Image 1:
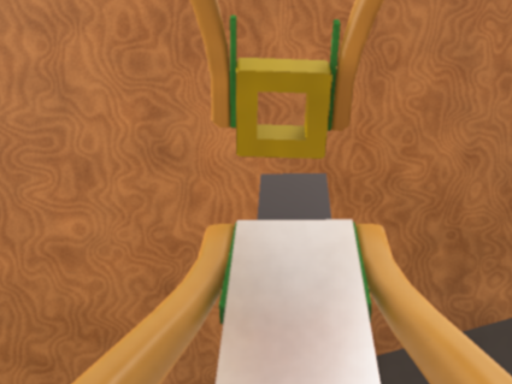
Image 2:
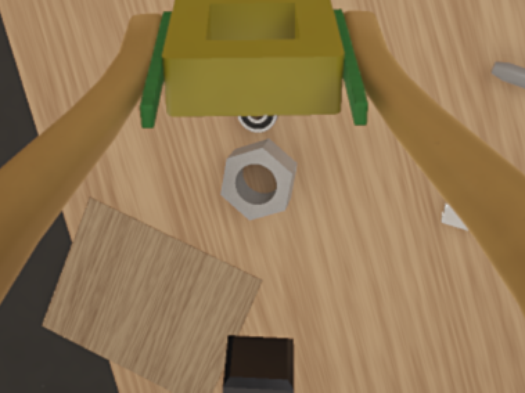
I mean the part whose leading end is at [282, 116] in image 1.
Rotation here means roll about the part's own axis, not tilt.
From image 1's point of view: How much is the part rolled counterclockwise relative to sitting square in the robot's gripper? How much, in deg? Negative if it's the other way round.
0

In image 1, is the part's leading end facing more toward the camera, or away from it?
toward
